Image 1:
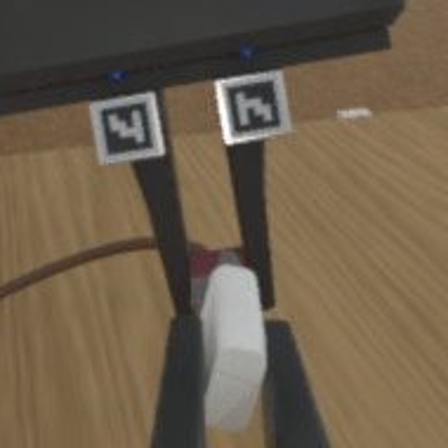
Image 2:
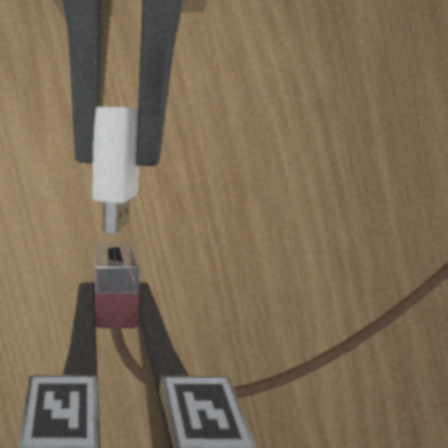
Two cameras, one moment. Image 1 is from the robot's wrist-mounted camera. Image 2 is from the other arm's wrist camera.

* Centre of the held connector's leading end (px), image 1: [224, 278]
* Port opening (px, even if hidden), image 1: [228, 337]
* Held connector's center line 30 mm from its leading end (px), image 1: [232, 376]
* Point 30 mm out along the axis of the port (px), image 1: [238, 427]
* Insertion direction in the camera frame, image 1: [0.00, -0.28, 0.96]
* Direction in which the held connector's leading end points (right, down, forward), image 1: [0.02, -0.29, 0.96]
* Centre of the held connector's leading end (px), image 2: [115, 227]
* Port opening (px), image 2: [114, 253]
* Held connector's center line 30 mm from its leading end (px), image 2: [118, 121]
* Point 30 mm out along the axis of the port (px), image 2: [115, 176]
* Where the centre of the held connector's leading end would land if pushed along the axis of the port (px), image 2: [114, 293]
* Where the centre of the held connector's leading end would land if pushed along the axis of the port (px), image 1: [219, 231]
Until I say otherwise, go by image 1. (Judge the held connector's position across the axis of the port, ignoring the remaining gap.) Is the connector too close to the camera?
Yes.
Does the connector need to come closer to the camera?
No.
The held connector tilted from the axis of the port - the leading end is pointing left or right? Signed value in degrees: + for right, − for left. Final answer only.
+1
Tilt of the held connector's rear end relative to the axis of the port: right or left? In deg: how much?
Left, 1°
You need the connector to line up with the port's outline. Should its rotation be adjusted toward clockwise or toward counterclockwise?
It should be adjusted toward counterclockwise.
